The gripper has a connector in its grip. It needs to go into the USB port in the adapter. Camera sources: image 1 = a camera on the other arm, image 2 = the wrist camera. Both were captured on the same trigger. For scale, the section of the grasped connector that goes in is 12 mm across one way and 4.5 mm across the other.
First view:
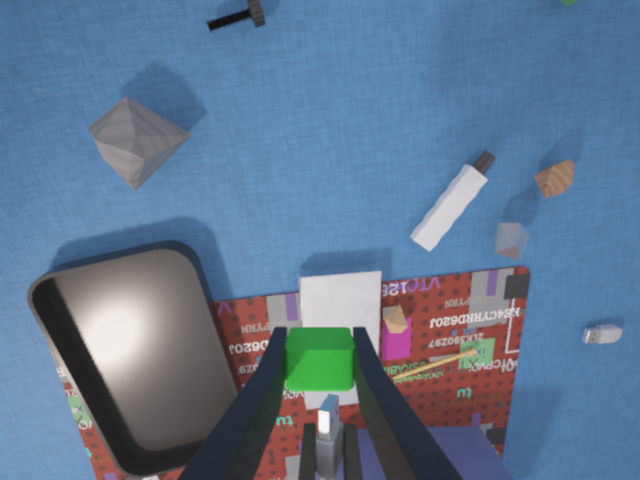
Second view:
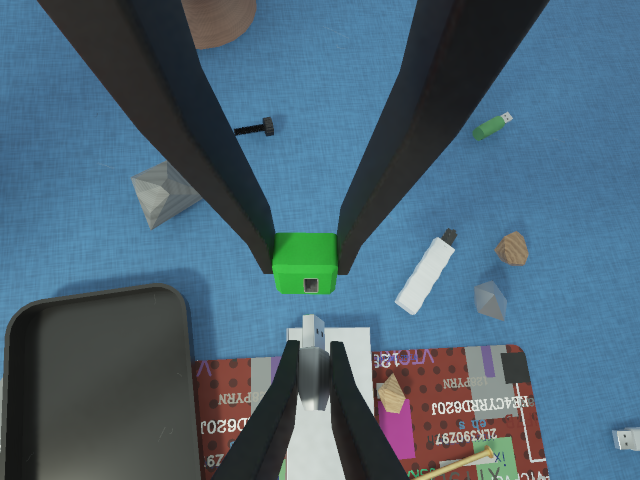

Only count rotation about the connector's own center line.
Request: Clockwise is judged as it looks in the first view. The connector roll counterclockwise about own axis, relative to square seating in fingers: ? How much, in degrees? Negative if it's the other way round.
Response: -21
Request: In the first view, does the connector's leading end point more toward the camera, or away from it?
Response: toward
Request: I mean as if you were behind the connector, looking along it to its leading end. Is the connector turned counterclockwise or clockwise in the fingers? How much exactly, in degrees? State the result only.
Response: counterclockwise, 21°
